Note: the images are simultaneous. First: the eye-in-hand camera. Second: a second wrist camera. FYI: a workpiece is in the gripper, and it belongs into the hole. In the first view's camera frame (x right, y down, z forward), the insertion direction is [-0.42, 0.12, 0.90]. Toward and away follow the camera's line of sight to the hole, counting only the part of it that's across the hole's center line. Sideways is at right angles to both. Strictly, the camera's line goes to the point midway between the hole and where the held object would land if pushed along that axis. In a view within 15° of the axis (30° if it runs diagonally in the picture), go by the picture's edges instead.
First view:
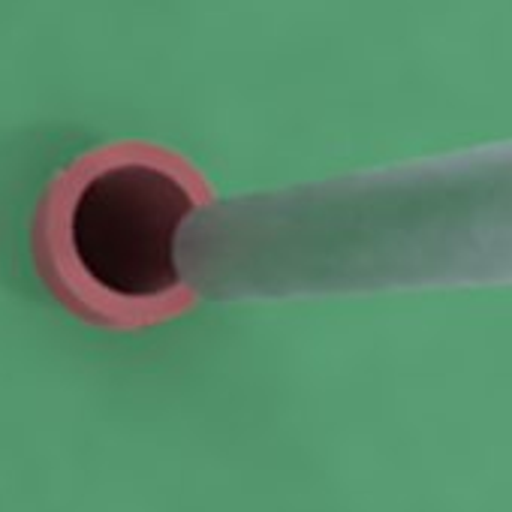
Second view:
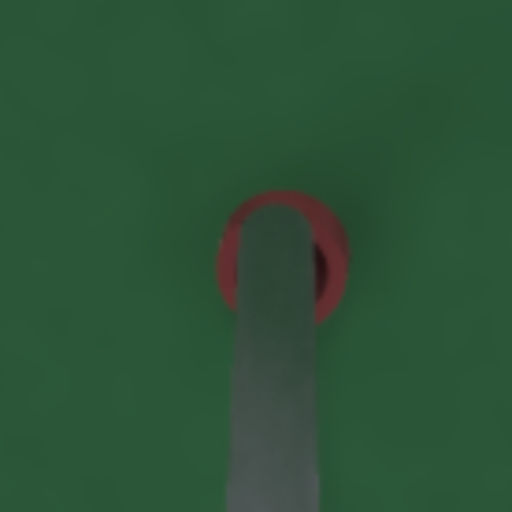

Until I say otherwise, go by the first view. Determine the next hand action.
Tilt the workpiece's rear end 4 deg toward the top of the picture and 3 deg further from the camera, pivoting on its leading end. Move the workpiece 3 mm toward the top of the picture and 3 mm nearer to the camera. Then guide it straight in.

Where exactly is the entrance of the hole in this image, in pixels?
(136, 230)

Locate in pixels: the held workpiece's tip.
(221, 250)

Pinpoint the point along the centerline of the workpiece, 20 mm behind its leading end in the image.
(355, 232)

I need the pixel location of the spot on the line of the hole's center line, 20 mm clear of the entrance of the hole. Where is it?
(263, 173)

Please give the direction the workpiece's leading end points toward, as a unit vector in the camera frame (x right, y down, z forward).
[-0.40, 0.03, 0.91]

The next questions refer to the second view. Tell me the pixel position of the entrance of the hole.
(280, 272)

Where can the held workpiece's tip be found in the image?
(276, 239)

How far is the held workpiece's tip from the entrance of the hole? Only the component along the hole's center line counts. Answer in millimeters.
3 mm

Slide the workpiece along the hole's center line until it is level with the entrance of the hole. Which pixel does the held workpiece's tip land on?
(280, 221)

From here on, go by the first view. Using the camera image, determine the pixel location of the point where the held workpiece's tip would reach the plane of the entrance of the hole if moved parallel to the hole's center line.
(203, 257)

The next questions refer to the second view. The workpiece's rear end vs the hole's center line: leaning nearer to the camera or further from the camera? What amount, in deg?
nearer, 2 deg

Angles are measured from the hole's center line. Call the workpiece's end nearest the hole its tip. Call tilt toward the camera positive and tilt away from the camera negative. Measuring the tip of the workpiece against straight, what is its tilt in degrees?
-2°

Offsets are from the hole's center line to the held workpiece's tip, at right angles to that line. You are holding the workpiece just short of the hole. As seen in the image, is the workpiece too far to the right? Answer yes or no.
No

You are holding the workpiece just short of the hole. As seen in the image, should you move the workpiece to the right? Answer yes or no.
Yes
